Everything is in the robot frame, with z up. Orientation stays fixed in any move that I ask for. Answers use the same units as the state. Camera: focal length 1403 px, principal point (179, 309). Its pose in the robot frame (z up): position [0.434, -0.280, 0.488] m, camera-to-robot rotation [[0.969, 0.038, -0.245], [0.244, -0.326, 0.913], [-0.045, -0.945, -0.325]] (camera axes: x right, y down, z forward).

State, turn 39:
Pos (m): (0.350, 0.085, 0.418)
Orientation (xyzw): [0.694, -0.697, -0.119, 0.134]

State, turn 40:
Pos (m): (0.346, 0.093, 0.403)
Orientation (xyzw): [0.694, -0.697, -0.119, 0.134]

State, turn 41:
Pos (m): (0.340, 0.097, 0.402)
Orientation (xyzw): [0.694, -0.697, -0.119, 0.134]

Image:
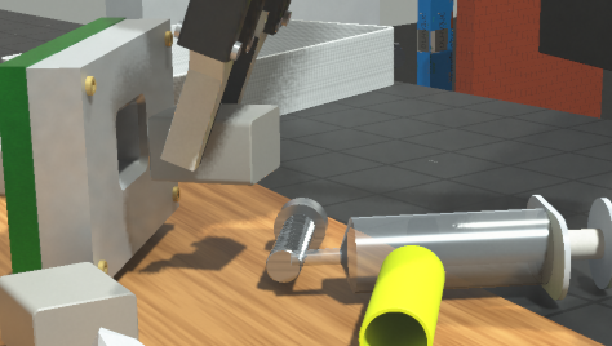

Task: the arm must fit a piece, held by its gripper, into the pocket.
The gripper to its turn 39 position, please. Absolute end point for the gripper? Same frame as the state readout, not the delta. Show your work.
Now at (0.340, 0.097, 0.402)
Move by (0.010, -0.012, 0.016)
x: 0.340 + 0.010 = 0.350
y: 0.097 - 0.012 = 0.085
z: 0.402 + 0.016 = 0.418
=> (0.350, 0.085, 0.418)
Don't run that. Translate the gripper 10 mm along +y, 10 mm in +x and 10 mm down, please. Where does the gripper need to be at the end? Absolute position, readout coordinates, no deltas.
(0.350, 0.107, 0.392)
